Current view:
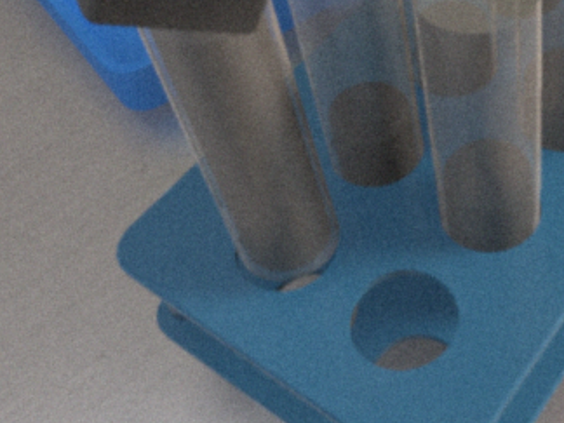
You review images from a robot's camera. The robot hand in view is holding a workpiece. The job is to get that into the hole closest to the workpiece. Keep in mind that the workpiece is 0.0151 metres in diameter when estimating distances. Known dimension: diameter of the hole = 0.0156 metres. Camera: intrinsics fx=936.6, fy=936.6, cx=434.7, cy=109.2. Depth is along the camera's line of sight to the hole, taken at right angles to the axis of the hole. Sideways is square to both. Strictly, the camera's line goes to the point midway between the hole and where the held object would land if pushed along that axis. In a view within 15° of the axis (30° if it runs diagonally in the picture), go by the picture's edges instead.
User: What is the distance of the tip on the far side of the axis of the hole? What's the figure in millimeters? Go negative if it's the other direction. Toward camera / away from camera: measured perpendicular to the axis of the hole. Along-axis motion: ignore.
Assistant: -0.8

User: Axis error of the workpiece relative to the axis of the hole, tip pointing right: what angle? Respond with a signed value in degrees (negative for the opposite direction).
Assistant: 0

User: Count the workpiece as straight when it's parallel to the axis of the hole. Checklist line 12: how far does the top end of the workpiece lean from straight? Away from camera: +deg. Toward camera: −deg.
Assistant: 3°

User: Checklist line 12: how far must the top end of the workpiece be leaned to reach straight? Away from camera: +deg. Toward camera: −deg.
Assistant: -3°

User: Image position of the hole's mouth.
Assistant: (286, 245)

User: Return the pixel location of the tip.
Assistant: (290, 241)

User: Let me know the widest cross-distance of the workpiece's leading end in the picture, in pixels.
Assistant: 93

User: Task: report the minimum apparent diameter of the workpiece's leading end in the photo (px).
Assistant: 72

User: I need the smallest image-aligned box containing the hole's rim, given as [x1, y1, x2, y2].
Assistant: [235, 203, 338, 291]

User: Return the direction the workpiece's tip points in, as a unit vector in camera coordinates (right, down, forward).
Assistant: [0.11, 0.68, 0.72]

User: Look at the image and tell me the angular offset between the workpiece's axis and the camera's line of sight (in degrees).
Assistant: 38

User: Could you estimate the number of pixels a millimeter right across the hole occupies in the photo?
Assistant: 6.8

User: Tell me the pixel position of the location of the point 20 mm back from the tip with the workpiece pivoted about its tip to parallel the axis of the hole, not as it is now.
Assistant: (260, 159)

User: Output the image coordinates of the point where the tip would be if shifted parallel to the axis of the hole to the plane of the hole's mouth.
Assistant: (293, 248)
